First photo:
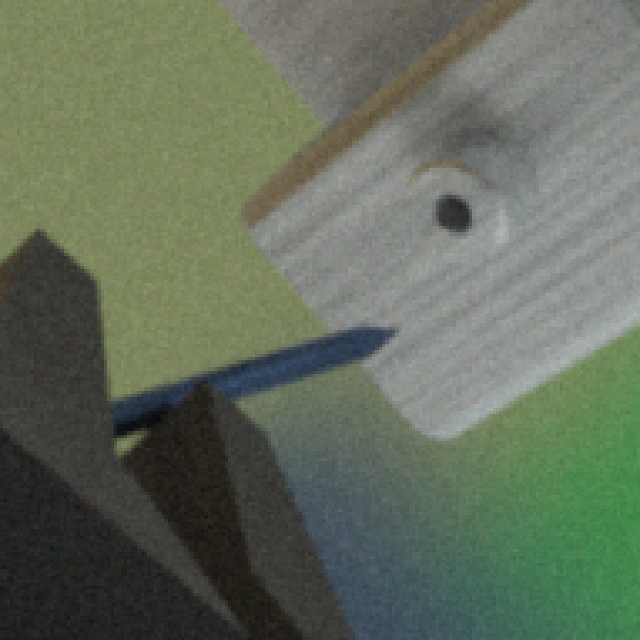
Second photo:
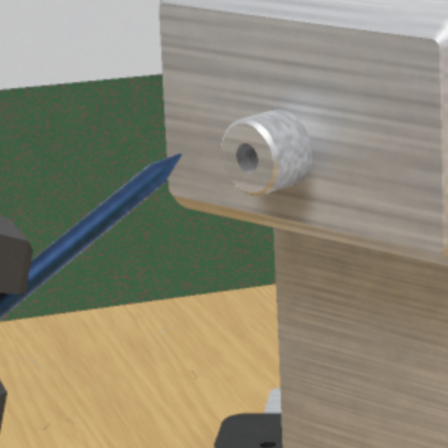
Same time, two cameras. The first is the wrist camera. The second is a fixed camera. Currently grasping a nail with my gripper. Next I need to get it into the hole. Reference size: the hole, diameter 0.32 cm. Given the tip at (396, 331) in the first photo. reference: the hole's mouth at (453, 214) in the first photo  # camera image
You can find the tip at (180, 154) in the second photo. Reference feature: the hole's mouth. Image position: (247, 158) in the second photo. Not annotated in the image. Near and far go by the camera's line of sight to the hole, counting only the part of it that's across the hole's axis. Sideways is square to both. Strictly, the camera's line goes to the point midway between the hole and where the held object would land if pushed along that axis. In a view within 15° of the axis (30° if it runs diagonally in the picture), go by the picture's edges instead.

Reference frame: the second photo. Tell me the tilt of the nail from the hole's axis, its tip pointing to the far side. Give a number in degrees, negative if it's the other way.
-7

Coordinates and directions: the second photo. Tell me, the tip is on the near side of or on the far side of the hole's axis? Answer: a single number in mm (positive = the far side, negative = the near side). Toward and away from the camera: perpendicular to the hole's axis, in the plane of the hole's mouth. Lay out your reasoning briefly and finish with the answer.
The second photo: tip at (180, 154), hole at (247, 158)
The first photo: tip at (396, 331), hole at (453, 214)
Let g be the gap along the axis, d the offset away from the second photo's camera, and s the offset downward in the second photo
s ≈ -2.2 mm
In the second photo it looks 6.4 mm out along the axis: 0.73 g + 0.69 d = 6.4
In the first photo it looks 8.7 mm out along the axis: 0.63 g - 0.77 d + 0.14 s = 8.7
Solving: g = 11.2 mm, d = -2.6 mm
=> -2.6

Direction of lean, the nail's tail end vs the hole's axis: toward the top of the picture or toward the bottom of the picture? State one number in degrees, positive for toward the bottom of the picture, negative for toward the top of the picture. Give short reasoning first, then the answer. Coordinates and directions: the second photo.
Tip at (180, 154)
20 mm back along its center line: (43, 266)
If it were straight, that would be at (26, 197)
The difference has a component of 71.6 px toward the bottom of the picture
At about 10.57 px/mm, that's 71.6 / 10.57 = 6.8 mm
Its tail end leans asin(6.8 / 20) = 20° that way, so its tip points toward the top of the picture
=> 20

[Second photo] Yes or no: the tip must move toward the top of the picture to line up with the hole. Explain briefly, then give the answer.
Tip at (180, 154), hole at (247, 158)
Gap along the axis ≈ 11.2 mm
Pushed straight in, it lands at (257, 133)
Its miss has a component of 21.1 px toward the top of the picture
Scale that way ≈ 9.43 px/mm
Offset = 21.1 / 9.43 = 2.2 mm
=> no
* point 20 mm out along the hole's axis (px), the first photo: (325, 353)
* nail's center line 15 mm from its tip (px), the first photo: (247, 378)
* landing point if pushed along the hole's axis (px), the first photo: (464, 255)

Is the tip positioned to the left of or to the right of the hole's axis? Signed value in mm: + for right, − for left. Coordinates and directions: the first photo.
2.6

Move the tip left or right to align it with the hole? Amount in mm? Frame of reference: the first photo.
left, 2.6 mm
